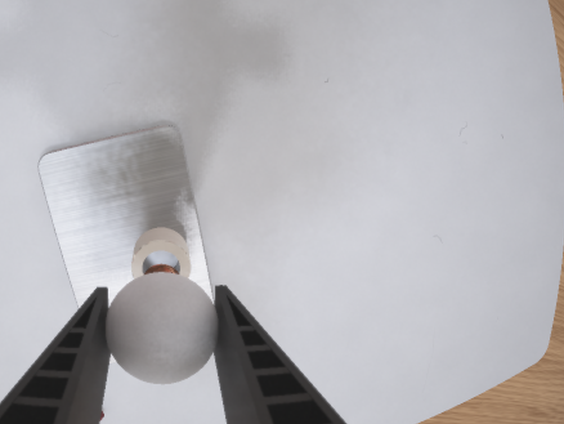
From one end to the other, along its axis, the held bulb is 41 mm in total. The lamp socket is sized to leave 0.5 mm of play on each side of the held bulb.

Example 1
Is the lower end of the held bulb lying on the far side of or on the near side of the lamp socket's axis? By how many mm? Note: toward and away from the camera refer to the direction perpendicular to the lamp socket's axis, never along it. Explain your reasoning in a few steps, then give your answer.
Leading end at (161, 281), lamp socket at (161, 268)
Gap along the axis ≈ 19.3 mm
Pushed straight in, it lands at (161, 258)
Its miss has a component of 10.3 px to the near side
Scale that way ≈ 2.73 px/mm
Offset = 10.3 / 2.73 = 3.8 mm
Final answer: 3.8 mm to the near side
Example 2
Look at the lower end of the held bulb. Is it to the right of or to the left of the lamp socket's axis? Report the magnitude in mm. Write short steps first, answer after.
Leading end at (161, 281), lamp socket at (161, 268)
Gap along the axis ≈ 19.3 mm
Pushed straight in, it lands at (161, 258)
Its miss has a component of 0.2 px right
Scale that way ≈ 2.95 px/mm
Offset = 0.2 / 2.95 = 0.1 mm
Final answer: 0.1 mm right
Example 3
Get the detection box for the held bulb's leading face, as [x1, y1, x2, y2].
[142, 263, 180, 298]
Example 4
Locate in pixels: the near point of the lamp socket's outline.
(160, 250)
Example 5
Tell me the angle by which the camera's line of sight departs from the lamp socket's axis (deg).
22
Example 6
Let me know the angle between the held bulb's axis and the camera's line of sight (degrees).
24
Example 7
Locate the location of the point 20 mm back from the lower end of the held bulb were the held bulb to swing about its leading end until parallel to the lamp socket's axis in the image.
(161, 313)
